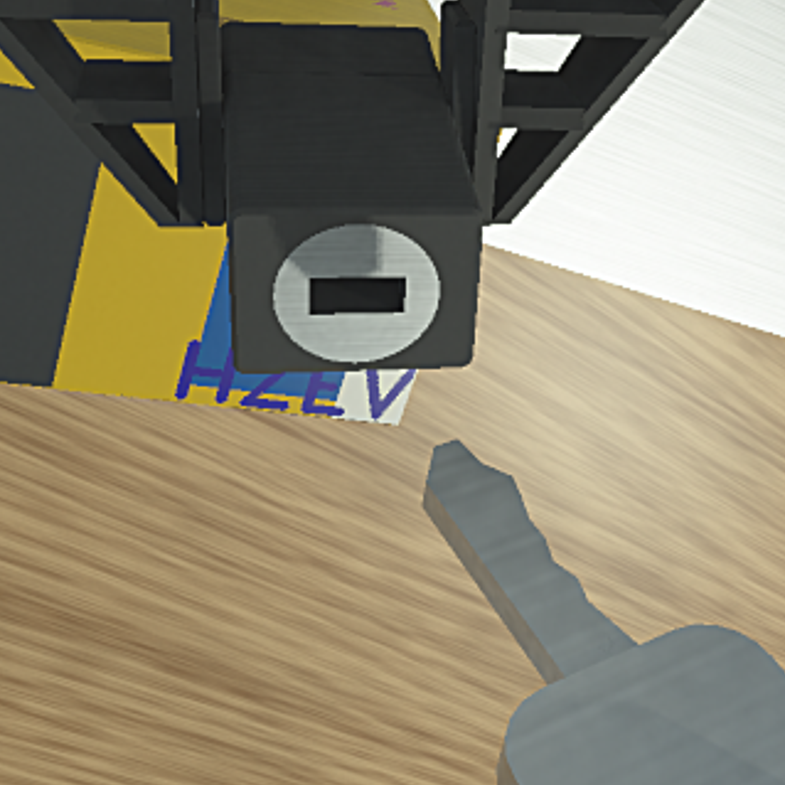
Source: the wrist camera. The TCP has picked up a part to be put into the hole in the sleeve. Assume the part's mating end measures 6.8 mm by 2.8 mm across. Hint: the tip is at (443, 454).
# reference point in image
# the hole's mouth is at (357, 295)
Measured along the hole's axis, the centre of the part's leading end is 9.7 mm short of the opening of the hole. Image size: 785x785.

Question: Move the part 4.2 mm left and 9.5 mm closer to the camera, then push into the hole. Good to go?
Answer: No. Swing the part's tail end 20.1° left and 13.6° closer to the camera, pivoting on its tip. Then make that move, and guide it straight in.
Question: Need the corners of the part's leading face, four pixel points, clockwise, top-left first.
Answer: (434, 446), (457, 438), (452, 463), (429, 470)
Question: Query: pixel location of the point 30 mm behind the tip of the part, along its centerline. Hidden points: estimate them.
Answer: (662, 752)
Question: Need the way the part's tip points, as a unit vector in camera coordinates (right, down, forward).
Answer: [-0.57, -0.65, 0.51]
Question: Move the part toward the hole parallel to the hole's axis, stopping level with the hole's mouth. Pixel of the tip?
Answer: (427, 381)
